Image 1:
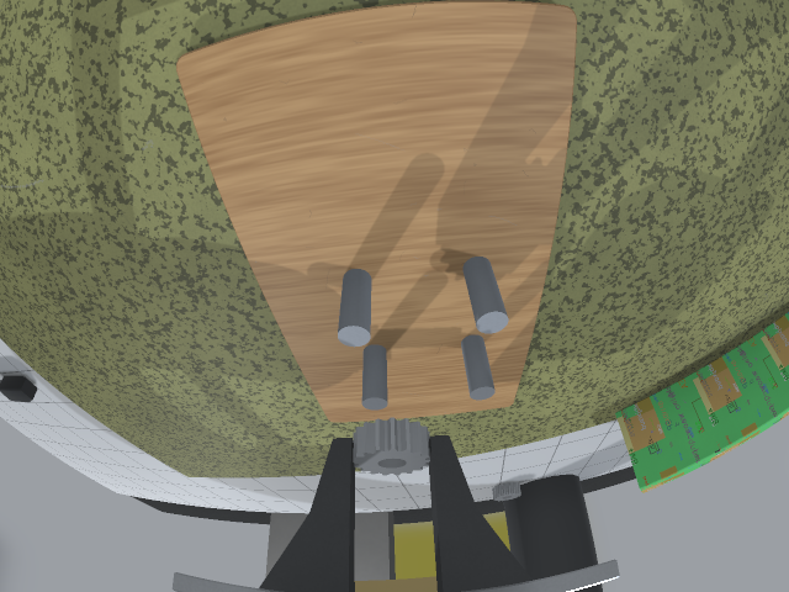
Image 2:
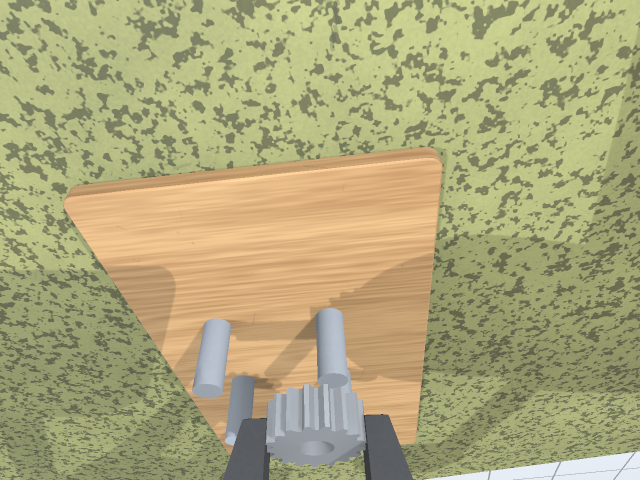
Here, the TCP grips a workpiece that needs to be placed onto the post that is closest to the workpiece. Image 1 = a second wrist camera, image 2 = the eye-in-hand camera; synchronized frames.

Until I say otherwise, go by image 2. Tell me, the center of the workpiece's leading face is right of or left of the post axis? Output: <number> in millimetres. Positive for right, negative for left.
-5.0

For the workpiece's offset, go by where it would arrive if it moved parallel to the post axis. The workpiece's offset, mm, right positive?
-5.0 mm

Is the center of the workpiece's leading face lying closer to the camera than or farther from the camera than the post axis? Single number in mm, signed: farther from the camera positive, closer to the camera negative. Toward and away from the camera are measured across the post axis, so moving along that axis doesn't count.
-4.3

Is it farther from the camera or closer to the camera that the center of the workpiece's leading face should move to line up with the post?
Farther
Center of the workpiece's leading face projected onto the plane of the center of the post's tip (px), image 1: (390, 409)
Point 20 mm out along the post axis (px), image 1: (375, 460)
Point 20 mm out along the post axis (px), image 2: (337, 456)
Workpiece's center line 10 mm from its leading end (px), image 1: (392, 463)
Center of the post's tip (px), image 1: (374, 404)
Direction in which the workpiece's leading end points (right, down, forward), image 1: [-0.03, -0.70, 0.71]
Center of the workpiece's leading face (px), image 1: (391, 434)
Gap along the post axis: 9.3 mm
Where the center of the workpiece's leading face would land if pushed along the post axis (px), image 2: (314, 373)
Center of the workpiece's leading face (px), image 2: (315, 407)
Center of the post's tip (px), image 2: (332, 380)
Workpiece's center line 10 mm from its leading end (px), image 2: (315, 447)

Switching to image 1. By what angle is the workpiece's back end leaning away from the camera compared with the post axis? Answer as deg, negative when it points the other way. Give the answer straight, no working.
0.0

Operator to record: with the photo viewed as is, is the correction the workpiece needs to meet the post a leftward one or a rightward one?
Leftward

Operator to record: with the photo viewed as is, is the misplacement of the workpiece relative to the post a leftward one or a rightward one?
Rightward
